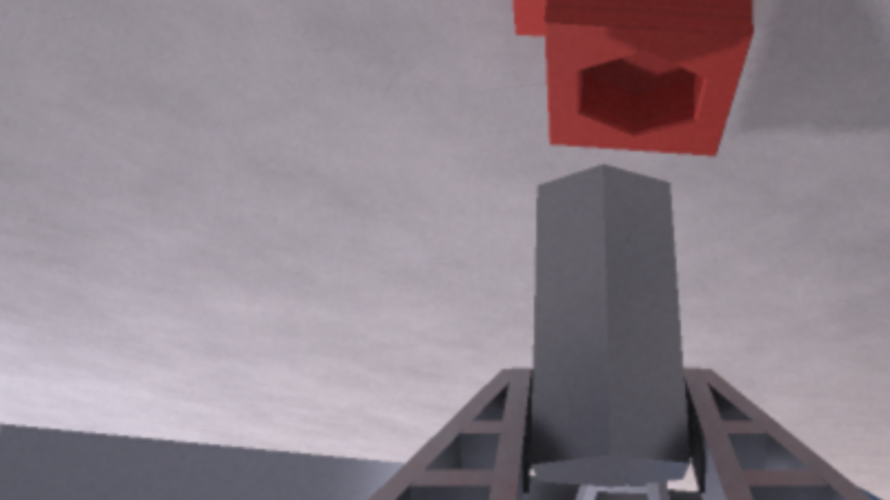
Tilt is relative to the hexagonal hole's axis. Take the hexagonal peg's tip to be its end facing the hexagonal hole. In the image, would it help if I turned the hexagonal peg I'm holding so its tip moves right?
Yes

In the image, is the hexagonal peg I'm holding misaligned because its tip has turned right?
No

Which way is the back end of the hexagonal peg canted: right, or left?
It's canted right.

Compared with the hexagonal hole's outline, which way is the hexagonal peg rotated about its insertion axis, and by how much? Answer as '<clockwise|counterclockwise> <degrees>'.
counterclockwise 3

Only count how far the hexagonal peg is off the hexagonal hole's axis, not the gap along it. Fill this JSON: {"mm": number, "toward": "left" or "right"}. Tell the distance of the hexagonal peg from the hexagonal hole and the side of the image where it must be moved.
{"mm": 5.8, "toward": "right"}

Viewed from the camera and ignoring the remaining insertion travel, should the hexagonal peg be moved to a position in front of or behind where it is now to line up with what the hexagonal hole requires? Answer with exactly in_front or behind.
behind

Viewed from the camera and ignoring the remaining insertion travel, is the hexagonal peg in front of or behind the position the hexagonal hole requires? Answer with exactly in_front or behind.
in_front
